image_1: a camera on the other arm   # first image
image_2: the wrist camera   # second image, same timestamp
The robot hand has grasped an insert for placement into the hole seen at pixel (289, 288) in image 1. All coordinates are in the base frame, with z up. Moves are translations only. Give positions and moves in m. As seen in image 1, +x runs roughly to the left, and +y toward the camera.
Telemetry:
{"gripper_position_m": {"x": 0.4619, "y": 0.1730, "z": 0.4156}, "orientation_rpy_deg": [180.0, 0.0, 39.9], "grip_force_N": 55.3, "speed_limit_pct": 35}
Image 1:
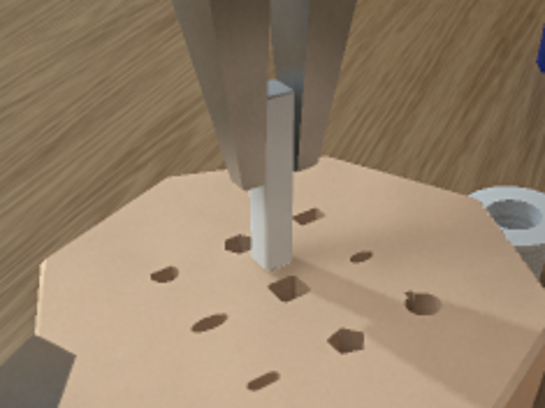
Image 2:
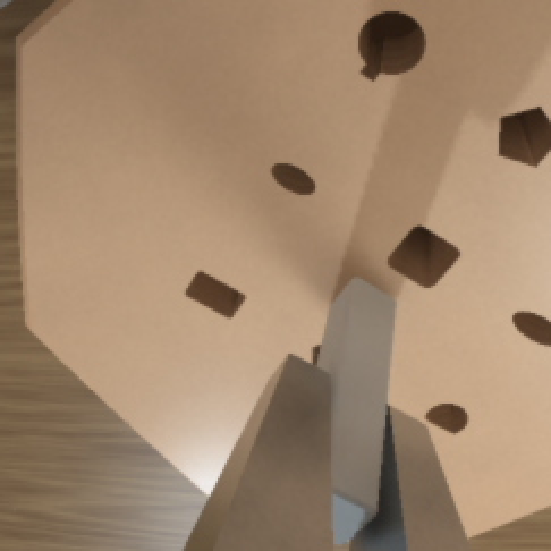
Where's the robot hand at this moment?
{"x": 0.4619, "y": 0.1730, "z": 0.4156}
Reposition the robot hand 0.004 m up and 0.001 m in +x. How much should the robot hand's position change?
{"x": 0.0010, "y": 0.0000, "z": 0.0040}
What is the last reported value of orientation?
[180.0, 0.0, 39.9]
